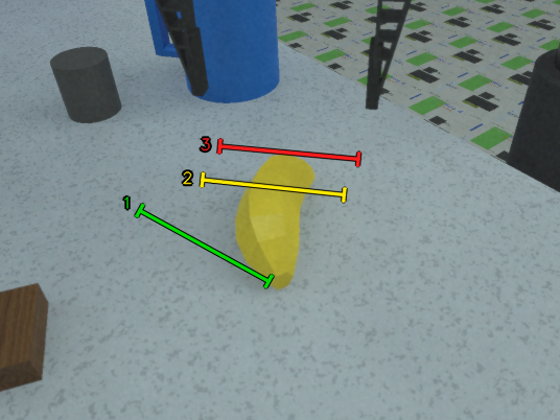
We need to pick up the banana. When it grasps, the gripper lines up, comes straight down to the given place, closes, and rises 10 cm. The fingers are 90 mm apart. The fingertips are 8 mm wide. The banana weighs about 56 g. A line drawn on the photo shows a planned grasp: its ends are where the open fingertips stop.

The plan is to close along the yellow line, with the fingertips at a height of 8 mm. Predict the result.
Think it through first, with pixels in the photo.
Open fingertips: (202, 179) and (344, 194)
Way in: clear.
The fingers overlap it by 22 mm from their tips.
Width at the pads: 34 mm
Once gripped, the pads press on it head-on.
Weight: about 56 g
Center of mass: (275, 206), 24 mm horizontally from the middle of where it's gripped
The pads can hold that.
Answer: It's held firmly, and lifts cleanly.
